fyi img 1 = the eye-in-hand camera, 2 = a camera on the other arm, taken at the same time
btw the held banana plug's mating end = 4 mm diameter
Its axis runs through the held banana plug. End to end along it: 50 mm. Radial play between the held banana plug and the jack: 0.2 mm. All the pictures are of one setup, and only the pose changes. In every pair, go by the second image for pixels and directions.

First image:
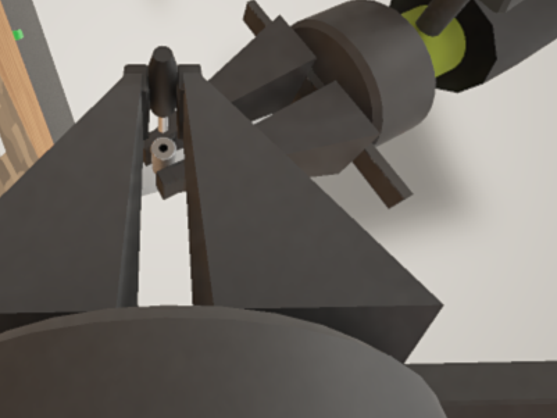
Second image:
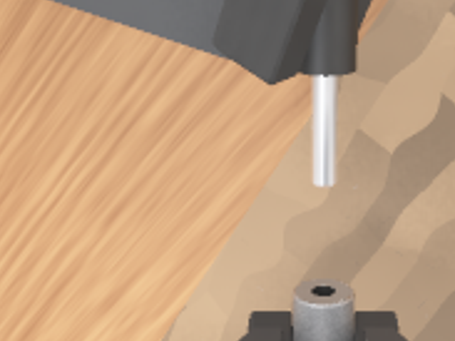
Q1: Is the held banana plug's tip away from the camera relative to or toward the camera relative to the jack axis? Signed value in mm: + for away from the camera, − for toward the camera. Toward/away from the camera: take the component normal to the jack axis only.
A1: 0.1
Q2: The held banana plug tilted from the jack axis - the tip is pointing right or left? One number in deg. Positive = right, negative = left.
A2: 0
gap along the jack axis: 19.3 mm

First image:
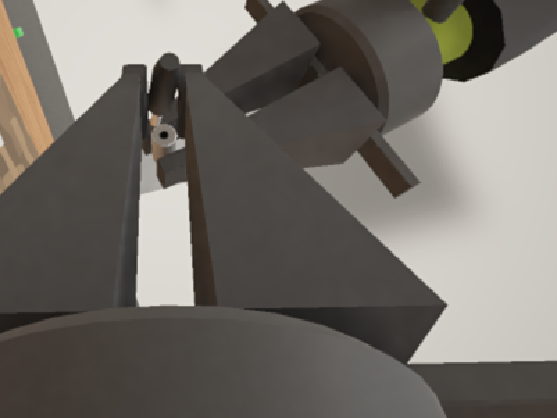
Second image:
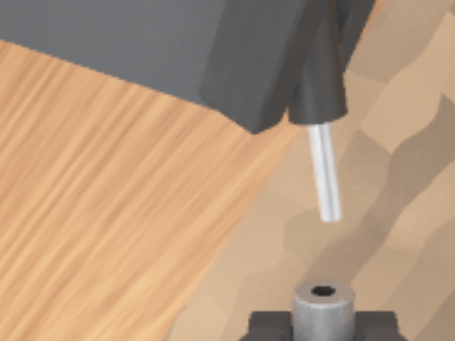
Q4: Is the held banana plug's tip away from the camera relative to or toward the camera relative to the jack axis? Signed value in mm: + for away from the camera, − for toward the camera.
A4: 3.3
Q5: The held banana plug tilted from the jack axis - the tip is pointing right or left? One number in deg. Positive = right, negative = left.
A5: 8
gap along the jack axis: 12.2 mm

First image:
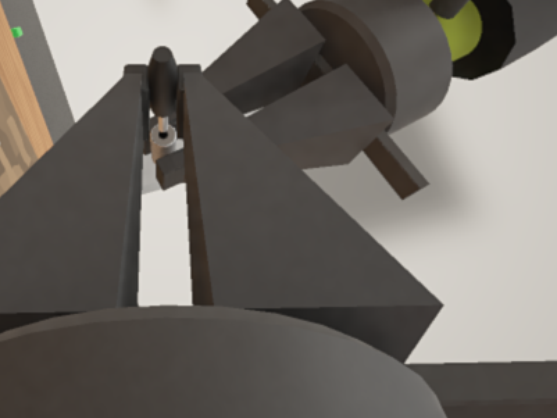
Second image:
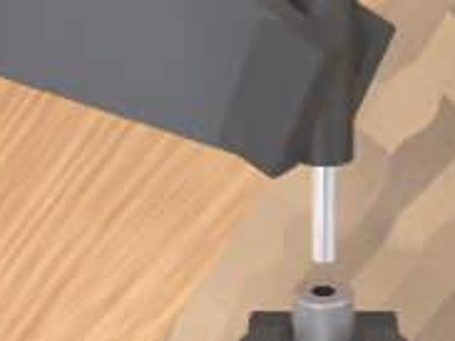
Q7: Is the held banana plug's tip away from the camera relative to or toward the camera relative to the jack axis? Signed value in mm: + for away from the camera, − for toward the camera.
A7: 0.0
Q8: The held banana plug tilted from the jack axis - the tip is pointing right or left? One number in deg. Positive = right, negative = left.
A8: 0
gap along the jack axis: 5.9 mm

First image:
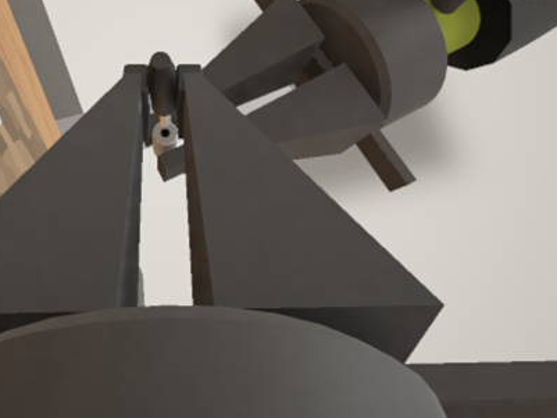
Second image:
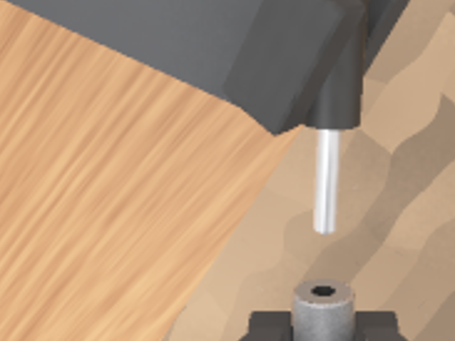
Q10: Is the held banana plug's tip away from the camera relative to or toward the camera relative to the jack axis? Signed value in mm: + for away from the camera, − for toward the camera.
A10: 0.0
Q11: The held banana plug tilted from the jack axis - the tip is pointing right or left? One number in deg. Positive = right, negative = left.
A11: -2
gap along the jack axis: 11.3 mm

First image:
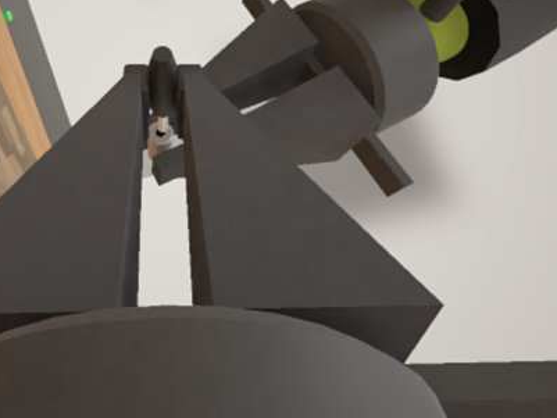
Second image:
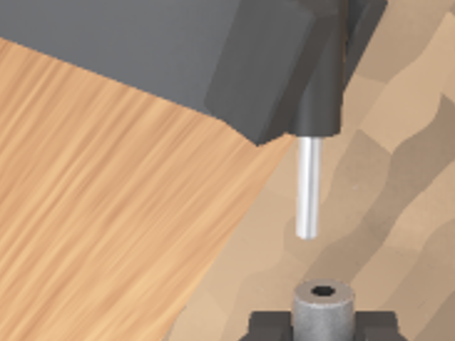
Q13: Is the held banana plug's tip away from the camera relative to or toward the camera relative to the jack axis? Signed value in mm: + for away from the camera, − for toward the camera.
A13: 0.3
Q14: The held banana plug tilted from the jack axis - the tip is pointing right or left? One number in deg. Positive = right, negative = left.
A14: -2
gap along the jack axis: 10.2 mm
